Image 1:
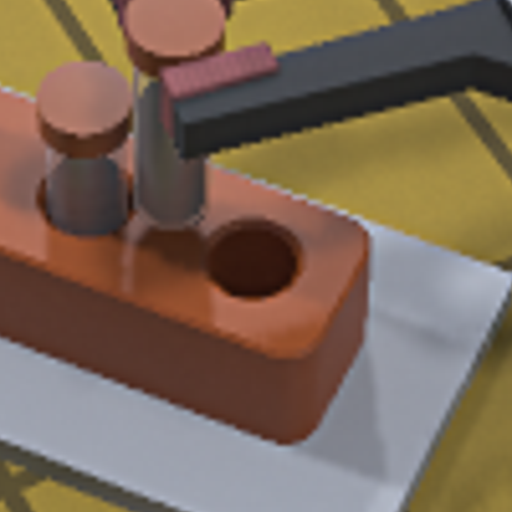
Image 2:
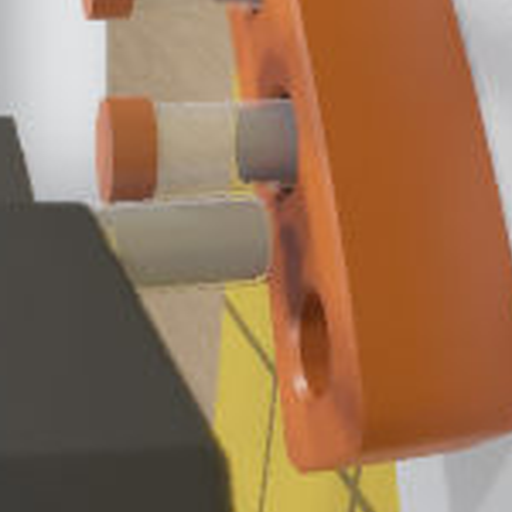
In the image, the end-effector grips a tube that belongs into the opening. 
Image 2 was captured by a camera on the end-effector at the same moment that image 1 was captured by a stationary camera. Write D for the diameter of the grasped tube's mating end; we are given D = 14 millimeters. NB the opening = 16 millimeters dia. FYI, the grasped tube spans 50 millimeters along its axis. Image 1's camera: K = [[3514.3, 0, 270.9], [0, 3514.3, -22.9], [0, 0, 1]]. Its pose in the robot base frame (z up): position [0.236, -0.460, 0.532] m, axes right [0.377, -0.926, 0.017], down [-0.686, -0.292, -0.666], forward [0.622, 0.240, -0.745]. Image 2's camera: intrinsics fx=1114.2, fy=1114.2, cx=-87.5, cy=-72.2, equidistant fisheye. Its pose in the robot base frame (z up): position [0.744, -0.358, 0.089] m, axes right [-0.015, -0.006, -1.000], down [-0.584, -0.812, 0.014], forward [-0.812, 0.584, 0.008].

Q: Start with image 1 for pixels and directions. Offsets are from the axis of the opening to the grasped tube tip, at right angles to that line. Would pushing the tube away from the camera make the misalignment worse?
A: Yes

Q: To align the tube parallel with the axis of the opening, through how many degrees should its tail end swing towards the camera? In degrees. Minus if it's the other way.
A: 0

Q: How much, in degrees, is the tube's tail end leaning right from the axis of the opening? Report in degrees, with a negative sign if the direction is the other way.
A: 1
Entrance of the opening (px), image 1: (252, 259)
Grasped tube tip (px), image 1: (171, 202)
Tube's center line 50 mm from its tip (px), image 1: (175, 19)
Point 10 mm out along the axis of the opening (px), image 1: (253, 224)
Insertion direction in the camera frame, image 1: [-0.02, 0.67, 0.75]
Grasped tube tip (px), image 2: (263, 238)
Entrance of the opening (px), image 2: (307, 345)
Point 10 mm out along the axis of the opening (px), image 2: (243, 351)
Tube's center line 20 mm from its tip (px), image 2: (133, 248)
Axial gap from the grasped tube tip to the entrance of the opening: 5.3 mm
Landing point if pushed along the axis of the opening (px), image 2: (297, 236)
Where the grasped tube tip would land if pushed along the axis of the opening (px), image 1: (171, 221)
